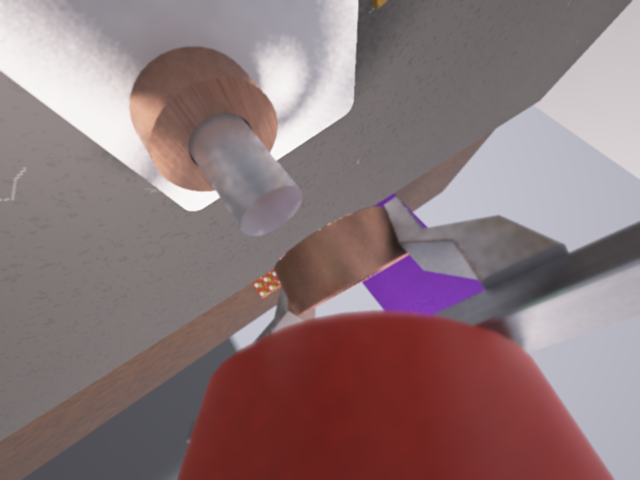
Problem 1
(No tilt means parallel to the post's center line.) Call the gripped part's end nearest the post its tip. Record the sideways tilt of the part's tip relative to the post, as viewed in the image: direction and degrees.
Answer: Right, 8.4°

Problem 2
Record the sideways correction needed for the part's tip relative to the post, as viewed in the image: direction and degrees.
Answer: Left, 8.4°

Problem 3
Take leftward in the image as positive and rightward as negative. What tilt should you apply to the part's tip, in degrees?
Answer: 8.4°

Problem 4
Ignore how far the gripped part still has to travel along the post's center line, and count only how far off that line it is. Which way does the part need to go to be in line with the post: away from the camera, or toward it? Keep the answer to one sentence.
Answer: It needs to go toward the camera.

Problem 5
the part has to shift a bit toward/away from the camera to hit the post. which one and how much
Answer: toward, 18 mm

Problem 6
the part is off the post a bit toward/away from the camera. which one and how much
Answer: away, 18 mm

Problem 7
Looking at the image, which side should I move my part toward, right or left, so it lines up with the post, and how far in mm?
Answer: Left, 9 mm

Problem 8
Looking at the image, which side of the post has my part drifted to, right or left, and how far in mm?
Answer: Right, 9 mm

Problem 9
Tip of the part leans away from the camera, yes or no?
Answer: No
